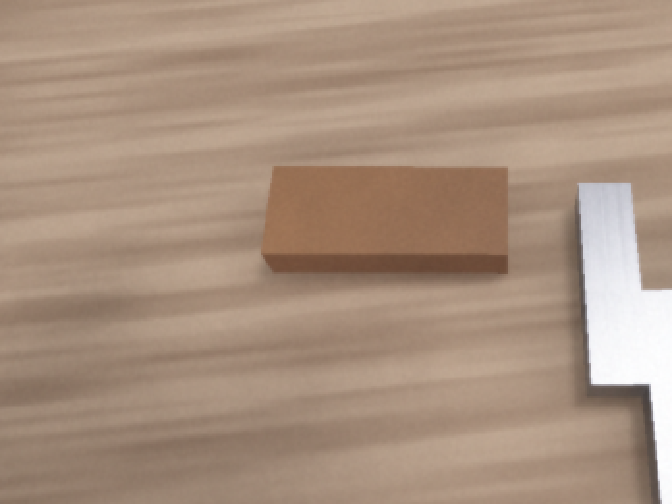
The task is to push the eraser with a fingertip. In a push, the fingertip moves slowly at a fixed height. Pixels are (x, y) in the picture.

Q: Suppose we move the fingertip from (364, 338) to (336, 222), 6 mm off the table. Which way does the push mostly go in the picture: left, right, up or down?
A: up

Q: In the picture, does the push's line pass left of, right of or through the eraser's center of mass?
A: Left of it

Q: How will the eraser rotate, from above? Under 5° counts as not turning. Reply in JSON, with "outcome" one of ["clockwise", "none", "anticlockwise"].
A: {"outcome": "clockwise"}
